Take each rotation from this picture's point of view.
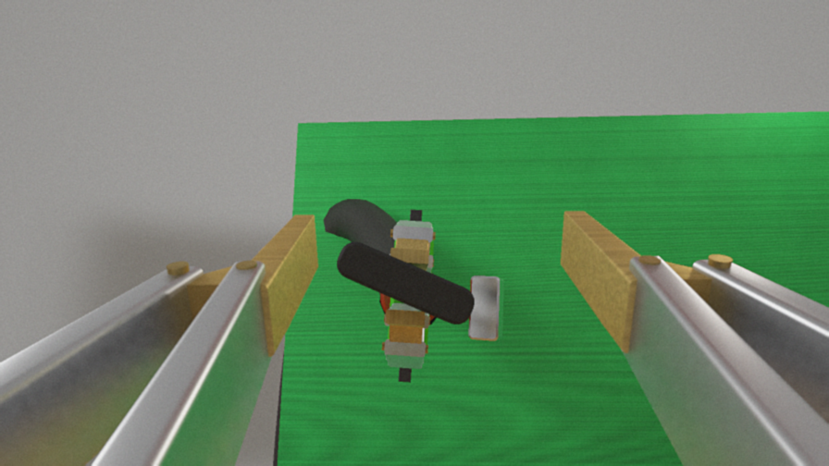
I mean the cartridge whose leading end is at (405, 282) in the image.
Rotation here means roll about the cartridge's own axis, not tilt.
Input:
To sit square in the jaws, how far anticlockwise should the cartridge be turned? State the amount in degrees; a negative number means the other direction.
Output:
19
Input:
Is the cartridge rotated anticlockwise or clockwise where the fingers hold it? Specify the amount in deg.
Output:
19 degrees clockwise
